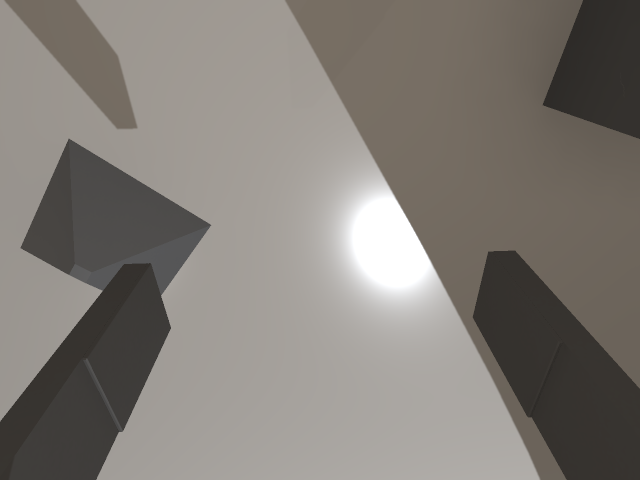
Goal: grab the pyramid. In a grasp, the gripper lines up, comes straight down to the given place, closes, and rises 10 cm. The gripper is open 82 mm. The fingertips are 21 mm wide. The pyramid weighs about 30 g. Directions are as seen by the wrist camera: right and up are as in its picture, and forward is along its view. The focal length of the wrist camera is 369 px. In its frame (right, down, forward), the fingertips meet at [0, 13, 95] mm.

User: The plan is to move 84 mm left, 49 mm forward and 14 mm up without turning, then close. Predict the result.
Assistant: It slips out of the fingers as they lift.

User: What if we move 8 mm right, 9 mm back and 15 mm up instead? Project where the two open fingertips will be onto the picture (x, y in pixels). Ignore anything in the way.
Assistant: [179, 237] and [530, 225]

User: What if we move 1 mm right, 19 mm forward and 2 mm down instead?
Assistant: [191, 292] and [455, 283]
